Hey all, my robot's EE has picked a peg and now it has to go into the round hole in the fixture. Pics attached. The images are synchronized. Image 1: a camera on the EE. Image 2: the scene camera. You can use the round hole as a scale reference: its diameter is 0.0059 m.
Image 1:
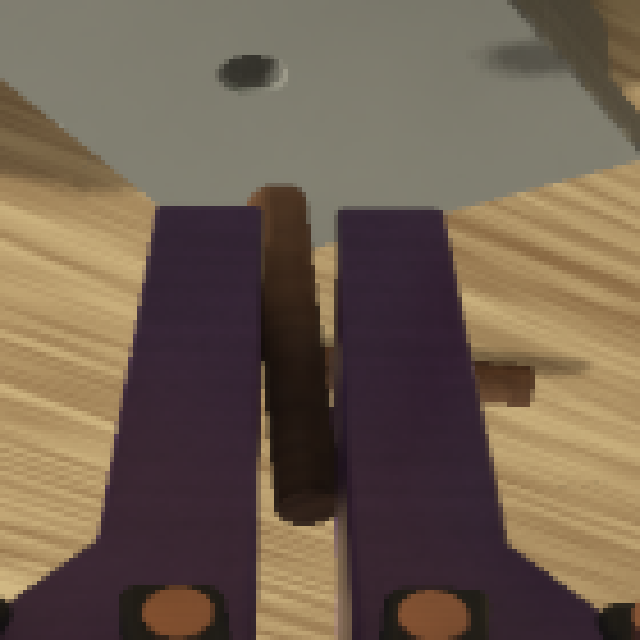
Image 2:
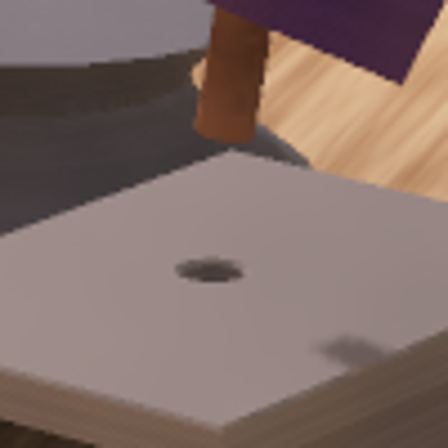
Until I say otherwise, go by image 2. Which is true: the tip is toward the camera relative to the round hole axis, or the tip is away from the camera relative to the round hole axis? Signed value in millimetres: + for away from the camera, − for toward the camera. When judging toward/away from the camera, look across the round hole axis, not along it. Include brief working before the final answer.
Image 2: tip at [224, 132], round hole at [212, 270]
Image 1: tip at [277, 202], round hole at [252, 75]
Let g be the gap along the axis, d the offset away from image 2's camera, and s the offset to the right in image 2
s ≈ 1.0 mm
In image 2 it looks 12.4 mm out along the axis: 0.95 g + 0.31 d = 12.4
In image 1 it looks 2.4 mm across the axis (right is positive): -0.93 d + 0.36 s = 2.4
Solving: g = 13.8 mm, d = -2.2 mm
Answer: -2.2

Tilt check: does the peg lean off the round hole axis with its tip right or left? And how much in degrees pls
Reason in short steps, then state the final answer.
Tip at [224, 132]
10 mm back along its center line: [242, 27]
If it were straight, that would be at [225, 25]
The difference has a component of 16.7 px right
At about 11.2 px/mm, that's 16.7 / 11.2 = 1.5 mm
Its rear end leans asin(1.5 / 10) = 9° that way, so its tip points left
Answer: 9° left
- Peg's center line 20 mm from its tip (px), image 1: [296, 390]
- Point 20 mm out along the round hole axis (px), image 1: [249, 262]
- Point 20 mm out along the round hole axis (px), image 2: [214, 59]
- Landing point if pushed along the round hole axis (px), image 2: [223, 278]
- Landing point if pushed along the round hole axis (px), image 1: [278, 75]

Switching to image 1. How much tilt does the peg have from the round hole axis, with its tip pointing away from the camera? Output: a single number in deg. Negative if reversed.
7

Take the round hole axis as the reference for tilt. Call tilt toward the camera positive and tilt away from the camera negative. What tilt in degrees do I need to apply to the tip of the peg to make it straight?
+7°
